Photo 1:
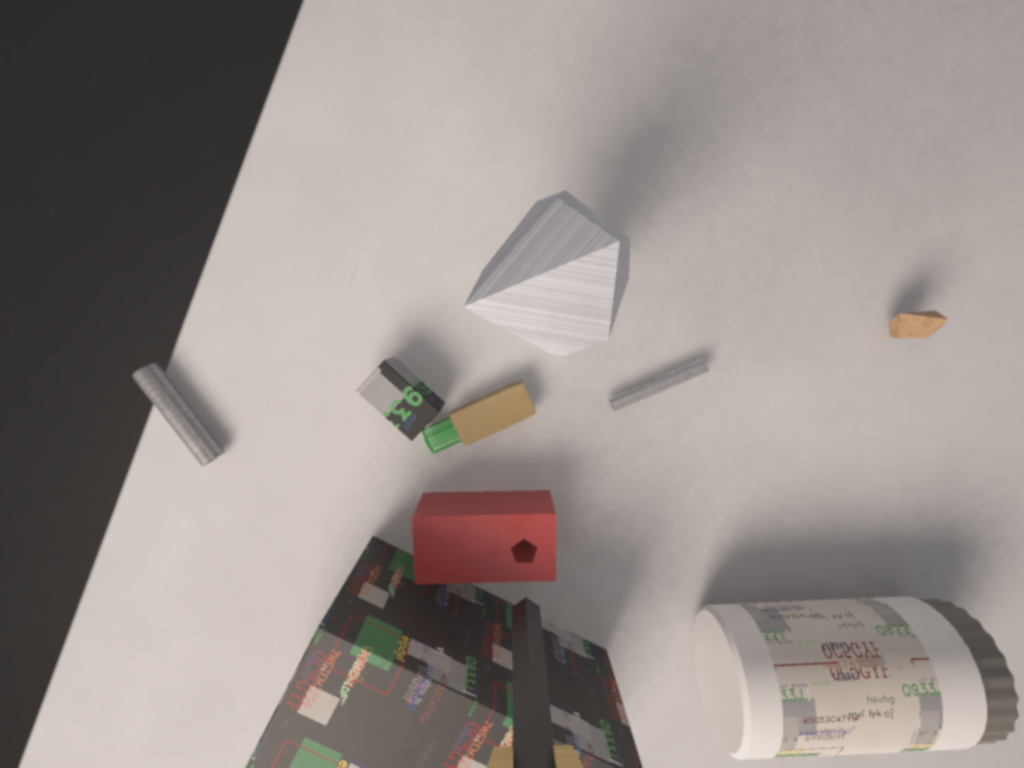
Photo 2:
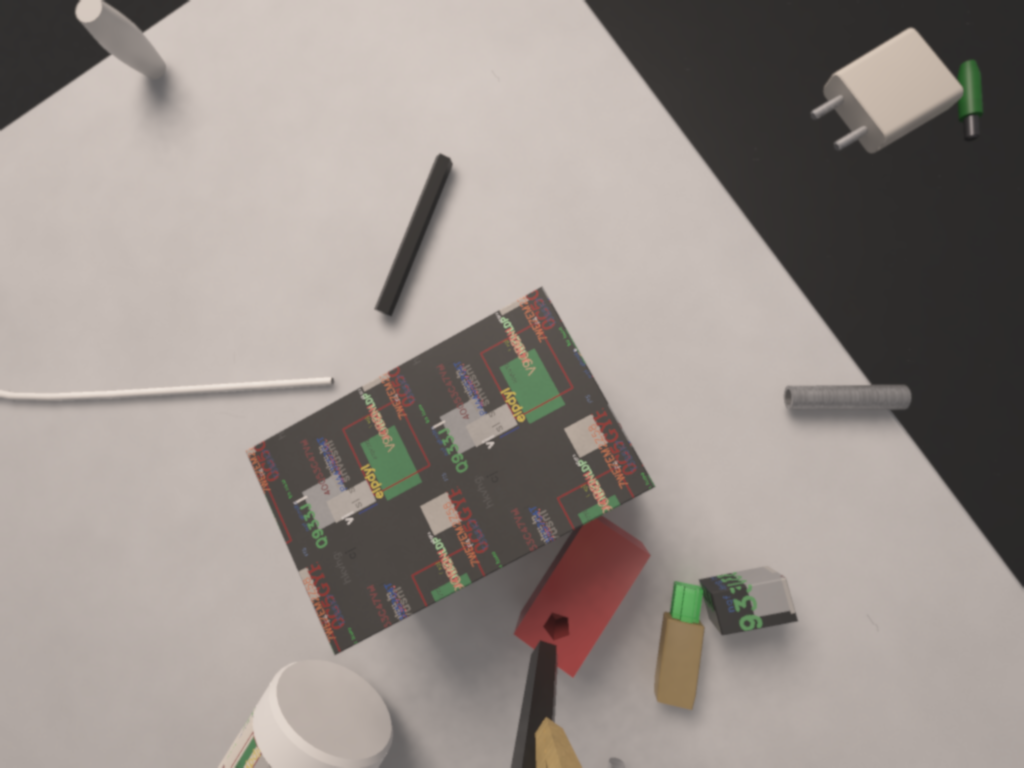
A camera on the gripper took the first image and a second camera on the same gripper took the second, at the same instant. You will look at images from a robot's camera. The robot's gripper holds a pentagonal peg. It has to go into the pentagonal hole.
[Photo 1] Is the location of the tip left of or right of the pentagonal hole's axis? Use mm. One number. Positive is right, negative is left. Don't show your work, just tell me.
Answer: -1
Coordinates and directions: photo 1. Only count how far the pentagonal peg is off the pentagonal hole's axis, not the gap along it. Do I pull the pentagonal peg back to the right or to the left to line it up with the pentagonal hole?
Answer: right
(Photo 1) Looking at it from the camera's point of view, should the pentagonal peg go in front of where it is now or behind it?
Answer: front
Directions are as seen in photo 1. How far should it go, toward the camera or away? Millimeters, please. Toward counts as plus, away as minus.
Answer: +4 mm
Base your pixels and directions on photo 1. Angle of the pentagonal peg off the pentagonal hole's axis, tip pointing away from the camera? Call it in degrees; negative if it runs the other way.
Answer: 0
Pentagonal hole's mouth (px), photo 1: (524, 551)
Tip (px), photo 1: (525, 610)
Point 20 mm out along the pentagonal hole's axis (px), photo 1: (526, 575)
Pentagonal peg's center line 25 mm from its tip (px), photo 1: (528, 655)
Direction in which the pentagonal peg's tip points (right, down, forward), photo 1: [0.00, -0.12, 0.99]
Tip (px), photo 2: (545, 654)
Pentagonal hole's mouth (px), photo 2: (557, 626)
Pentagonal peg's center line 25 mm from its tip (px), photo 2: (541, 686)
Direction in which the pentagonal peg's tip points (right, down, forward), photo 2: [0.11, 0.11, 0.99]
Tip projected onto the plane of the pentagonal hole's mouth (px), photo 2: (550, 618)
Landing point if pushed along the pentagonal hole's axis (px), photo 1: (522, 561)
